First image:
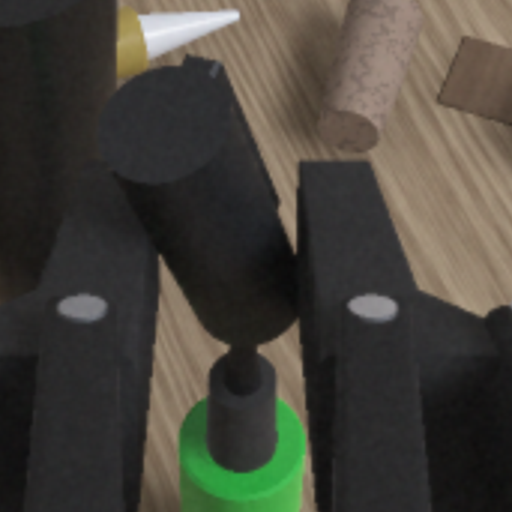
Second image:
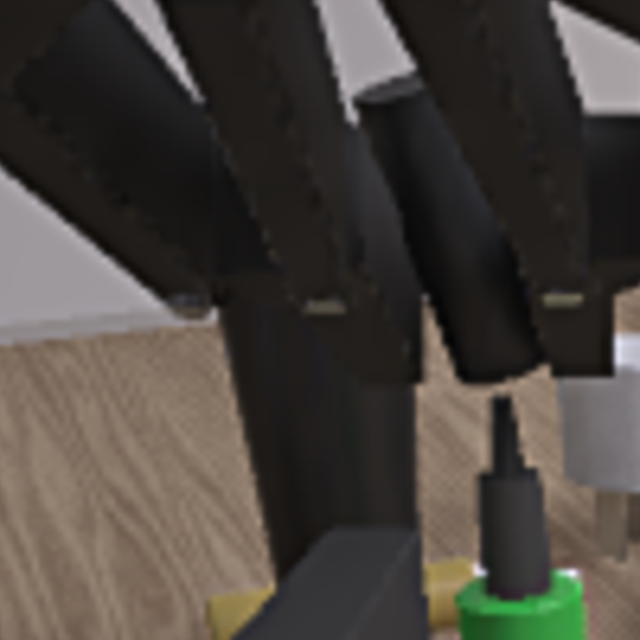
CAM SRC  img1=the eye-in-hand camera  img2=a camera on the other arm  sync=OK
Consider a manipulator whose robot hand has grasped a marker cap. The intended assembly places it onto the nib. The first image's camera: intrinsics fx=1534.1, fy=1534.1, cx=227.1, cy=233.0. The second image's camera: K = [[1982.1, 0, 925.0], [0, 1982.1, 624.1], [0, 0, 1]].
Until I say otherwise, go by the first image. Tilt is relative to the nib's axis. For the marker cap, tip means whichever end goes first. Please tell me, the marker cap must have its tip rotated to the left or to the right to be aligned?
To the left.

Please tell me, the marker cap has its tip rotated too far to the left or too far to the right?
Too far to the right.

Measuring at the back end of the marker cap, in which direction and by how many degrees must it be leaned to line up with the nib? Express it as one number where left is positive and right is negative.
-13°

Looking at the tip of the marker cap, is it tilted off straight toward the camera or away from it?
Away

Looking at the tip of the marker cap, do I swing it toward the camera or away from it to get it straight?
Toward

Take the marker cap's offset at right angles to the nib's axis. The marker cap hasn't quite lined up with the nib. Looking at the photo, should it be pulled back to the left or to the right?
It should be pulled back to the left.

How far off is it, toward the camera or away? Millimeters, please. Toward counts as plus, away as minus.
-3 mm
